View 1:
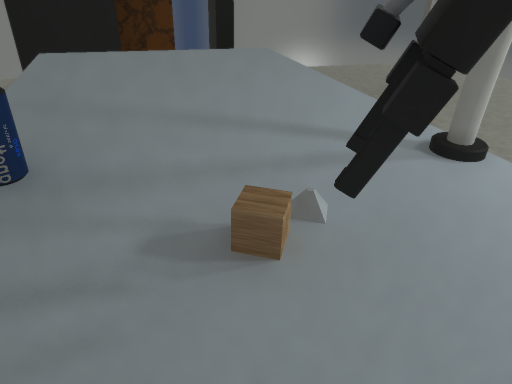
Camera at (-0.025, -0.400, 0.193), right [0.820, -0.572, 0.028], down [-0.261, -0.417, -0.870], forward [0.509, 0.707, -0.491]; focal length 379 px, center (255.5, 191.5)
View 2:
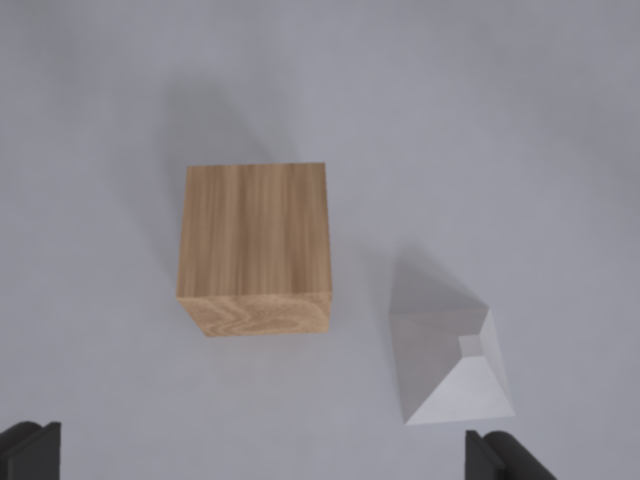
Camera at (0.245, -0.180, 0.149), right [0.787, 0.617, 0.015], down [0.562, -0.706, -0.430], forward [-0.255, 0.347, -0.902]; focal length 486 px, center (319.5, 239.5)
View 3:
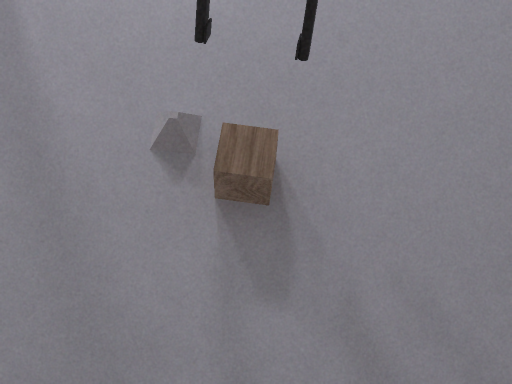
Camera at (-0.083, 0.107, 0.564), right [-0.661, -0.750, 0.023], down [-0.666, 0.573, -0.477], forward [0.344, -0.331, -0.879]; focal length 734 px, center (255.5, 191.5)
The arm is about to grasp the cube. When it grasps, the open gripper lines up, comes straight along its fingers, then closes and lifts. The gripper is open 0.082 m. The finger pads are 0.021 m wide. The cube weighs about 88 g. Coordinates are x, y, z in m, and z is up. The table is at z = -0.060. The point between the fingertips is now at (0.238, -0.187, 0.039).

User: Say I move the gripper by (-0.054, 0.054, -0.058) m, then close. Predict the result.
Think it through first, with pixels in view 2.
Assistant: Open fingertips: (154, 250) and (371, 255)
Their height above the table: 0.040 m
Way in: clear.
The fingers overlap it by 0.019 m from their tips.
Width at the pads: 0.053 m
Once gripped, the pads press on it head-on.
Weight: about 88 g
Center of mass: (262, 254)
The pads can hold that.
Answer: It's held firmly, and lifts cleanly.
